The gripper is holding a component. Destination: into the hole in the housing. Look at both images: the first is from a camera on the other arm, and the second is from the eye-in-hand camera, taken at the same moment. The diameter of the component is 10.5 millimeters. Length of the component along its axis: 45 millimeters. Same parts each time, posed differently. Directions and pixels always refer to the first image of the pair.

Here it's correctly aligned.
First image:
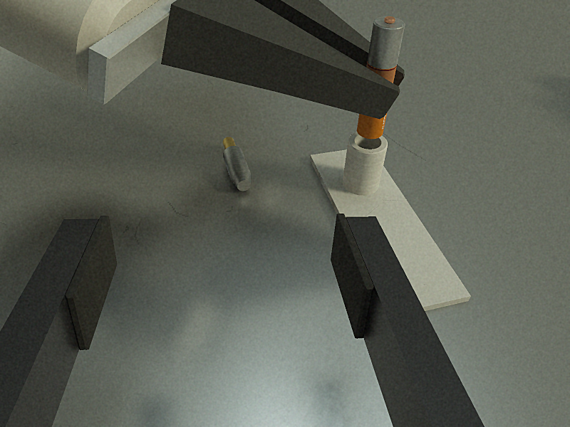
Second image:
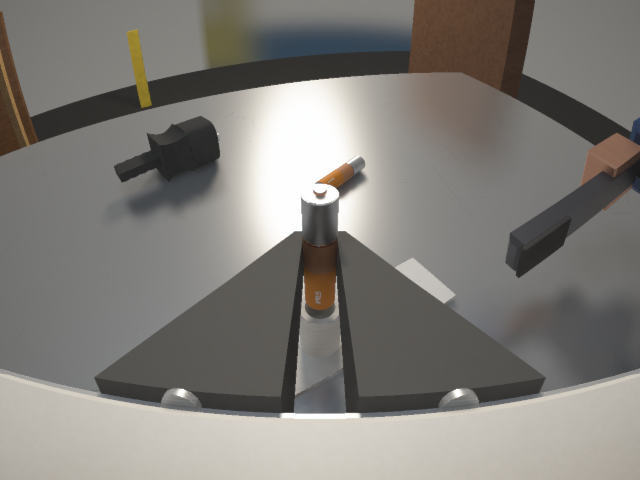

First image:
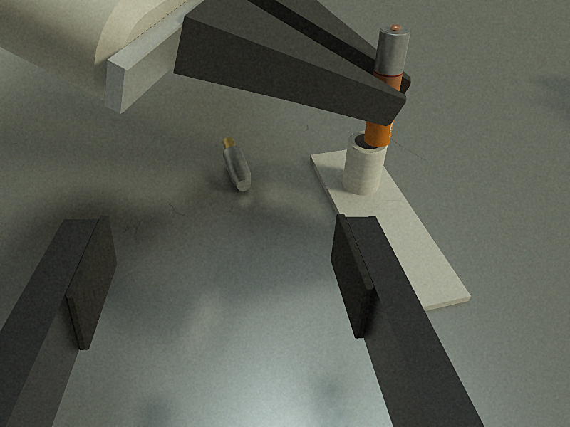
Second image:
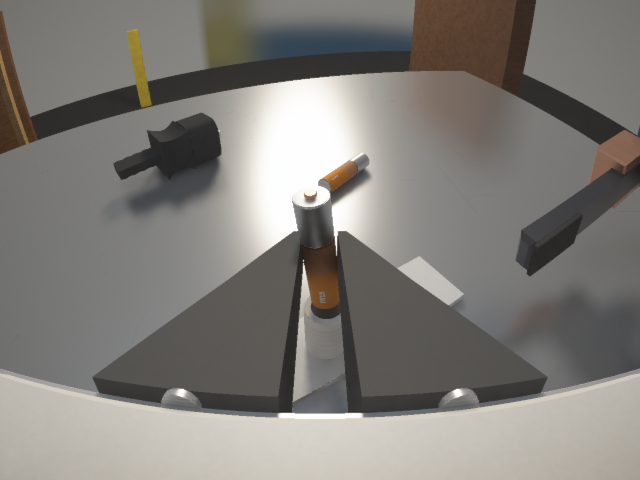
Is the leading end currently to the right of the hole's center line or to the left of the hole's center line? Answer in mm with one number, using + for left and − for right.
-3.4

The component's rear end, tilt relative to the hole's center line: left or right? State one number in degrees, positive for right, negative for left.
-1

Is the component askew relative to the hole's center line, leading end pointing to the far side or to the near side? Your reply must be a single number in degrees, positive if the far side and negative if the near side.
-6
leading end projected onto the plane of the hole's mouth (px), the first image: (376, 142)
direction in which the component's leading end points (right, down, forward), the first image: [-0.02, 0.79, 0.62]
